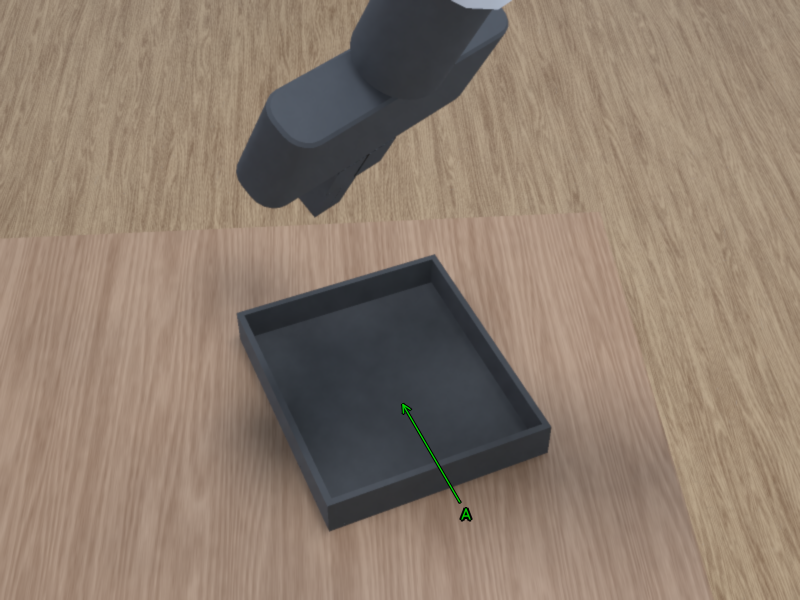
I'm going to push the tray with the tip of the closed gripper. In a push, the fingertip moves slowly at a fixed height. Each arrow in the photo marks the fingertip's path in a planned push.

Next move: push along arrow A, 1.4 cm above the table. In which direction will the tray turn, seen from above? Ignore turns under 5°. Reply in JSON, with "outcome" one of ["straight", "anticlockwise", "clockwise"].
{"outcome": "straight"}
